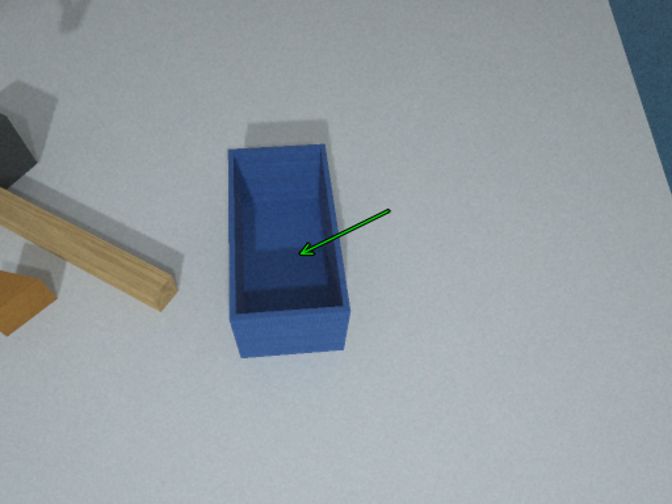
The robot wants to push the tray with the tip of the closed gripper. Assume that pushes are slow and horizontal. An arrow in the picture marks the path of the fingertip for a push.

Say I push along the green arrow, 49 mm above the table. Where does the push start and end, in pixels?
From [388, 210] to [301, 253]

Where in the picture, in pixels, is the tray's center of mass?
[284, 252]

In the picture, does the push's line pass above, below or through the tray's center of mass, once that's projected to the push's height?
Below it

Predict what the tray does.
It slides, and turns clockwise by about 25° (seen from above).
